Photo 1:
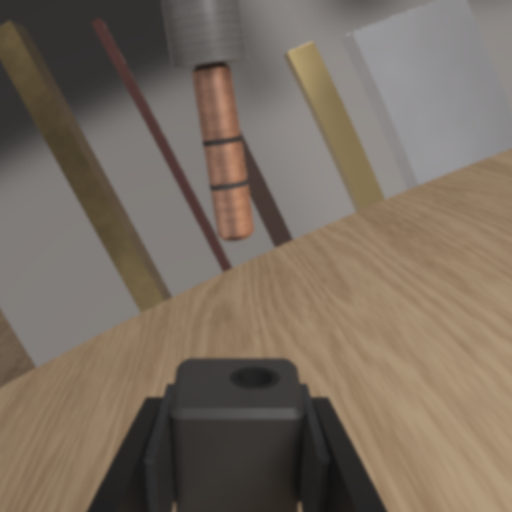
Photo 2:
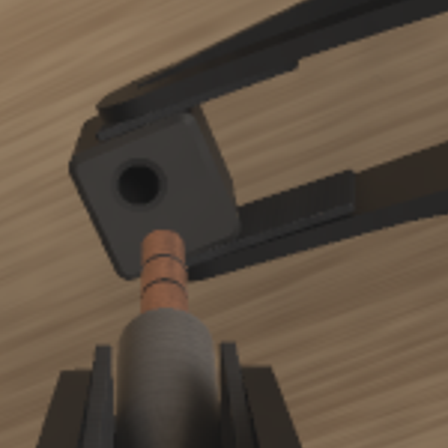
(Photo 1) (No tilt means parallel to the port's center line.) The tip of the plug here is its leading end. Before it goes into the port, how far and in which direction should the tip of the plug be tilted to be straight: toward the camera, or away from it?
2° away from the camera
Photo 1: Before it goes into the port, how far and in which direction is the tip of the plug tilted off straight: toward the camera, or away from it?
2° toward the camera
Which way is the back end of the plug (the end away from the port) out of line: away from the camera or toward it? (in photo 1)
Away from the camera
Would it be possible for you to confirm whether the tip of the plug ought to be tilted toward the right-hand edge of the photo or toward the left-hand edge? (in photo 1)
It ought to be tilted toward the left-hand edge.
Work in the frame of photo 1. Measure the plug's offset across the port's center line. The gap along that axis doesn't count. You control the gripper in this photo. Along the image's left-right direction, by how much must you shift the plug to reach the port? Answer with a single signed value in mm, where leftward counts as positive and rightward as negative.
-3 mm
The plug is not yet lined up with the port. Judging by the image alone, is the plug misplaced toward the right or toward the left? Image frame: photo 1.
Toward the left
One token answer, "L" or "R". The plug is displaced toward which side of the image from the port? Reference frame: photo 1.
L
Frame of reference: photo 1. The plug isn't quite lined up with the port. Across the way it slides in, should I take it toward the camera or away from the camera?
away
